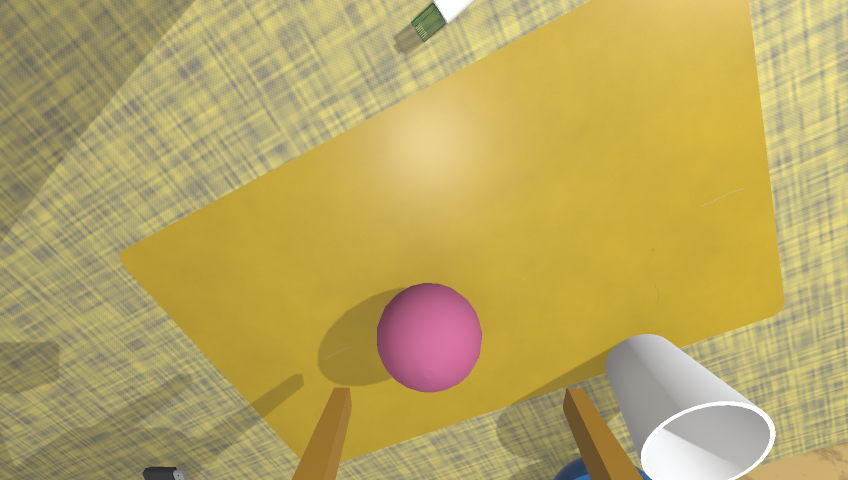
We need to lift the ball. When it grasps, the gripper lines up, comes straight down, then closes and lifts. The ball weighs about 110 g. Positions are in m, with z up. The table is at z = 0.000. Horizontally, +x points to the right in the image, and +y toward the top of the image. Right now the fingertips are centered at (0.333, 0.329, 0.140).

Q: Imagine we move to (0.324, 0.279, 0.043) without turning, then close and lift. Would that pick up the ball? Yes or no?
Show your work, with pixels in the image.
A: Open fingertips: (372, 337) and (487, 337)
Their height above the table: 0.043 m
Way in: clear.
The fingers overlap it by 0.028 m from their tips.
Width at the pads: 0.067 m
Once gripped, the pads press on it about 10° from head-on.
Weight: about 110 g
Center of mass: (429, 335), 0.005 m horizontally from the middle of where it's gripped
The pads can hold that.
Answer: Yes

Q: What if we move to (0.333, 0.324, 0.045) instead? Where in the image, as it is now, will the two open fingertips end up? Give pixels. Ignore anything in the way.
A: (382, 278) and (507, 278)

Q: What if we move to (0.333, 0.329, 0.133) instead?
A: (354, 382) and (558, 383)
